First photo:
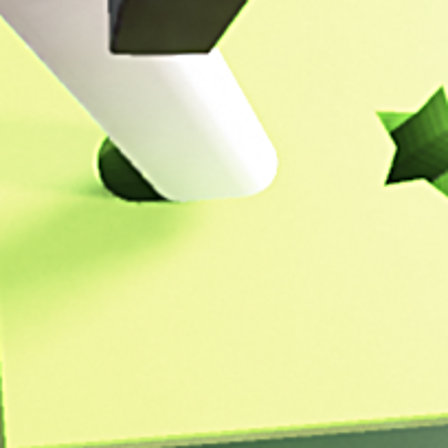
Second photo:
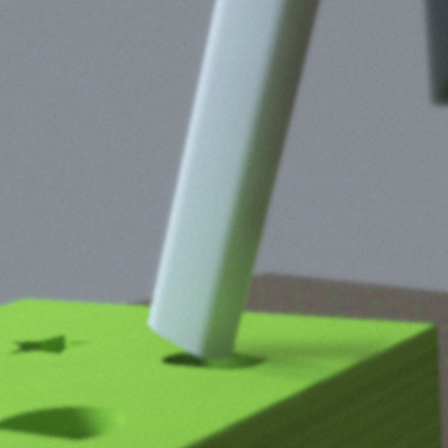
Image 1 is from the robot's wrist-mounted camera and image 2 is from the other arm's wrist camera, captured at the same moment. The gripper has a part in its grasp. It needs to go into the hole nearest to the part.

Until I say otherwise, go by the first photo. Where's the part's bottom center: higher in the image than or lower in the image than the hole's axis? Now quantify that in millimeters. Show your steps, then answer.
Bottom at [212, 167], hole at [165, 160]
Gap along the axis ≈ 2.4 mm
Pushed straight in, it lands at [207, 172]
Its miss has a component of 10.6 px toward the bottom of the picture
Scale that way ≈ 10.03 px/mm
Offset = 10.6 / 10.03 = 1.1 mm
Final answer: 1.1 mm lower
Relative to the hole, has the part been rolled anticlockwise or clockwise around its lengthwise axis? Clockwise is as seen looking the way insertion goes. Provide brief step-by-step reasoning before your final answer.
Across its bottom, its midline runs from [152, 172] to [274, 161]
Matched to the hole, that would run from [152, 176] to [274, 157]
So it's rolled about 4° clockwise
Final answer: clockwise
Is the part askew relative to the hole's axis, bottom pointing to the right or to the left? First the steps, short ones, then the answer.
Bottom at [212, 167]
30 mm back along its center line: [134, 60]
If it were straight, that would be at [289, 80]
The difference has a component of 148.3 px to the left
At about 12.94 px/mm, that's 148.3 / 12.94 = 11.5 mm
Its upper end leans asin(11.5 / 30) = 23° that way, so its bottom points to the right
Final answer: right
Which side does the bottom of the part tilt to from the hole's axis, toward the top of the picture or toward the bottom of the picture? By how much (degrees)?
4° down
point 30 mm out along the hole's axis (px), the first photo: [228, 74]
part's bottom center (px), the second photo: [190, 336]
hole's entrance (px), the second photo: [213, 359]
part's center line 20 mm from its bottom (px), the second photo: [223, 193]
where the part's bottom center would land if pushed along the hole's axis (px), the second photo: [192, 355]
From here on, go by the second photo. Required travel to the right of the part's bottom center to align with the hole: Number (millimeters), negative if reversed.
2.6
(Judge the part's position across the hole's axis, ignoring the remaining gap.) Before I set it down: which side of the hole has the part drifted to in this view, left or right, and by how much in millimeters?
Left, 2.6 millimeters
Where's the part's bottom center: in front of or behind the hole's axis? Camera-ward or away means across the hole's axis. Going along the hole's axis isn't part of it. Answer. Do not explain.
behind
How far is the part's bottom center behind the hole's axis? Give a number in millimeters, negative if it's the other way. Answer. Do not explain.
3.4
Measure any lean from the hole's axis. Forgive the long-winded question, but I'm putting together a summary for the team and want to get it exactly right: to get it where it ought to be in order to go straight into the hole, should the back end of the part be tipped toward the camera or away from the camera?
Away
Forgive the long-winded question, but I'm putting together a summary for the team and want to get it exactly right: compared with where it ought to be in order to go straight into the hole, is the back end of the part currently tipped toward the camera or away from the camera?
Toward
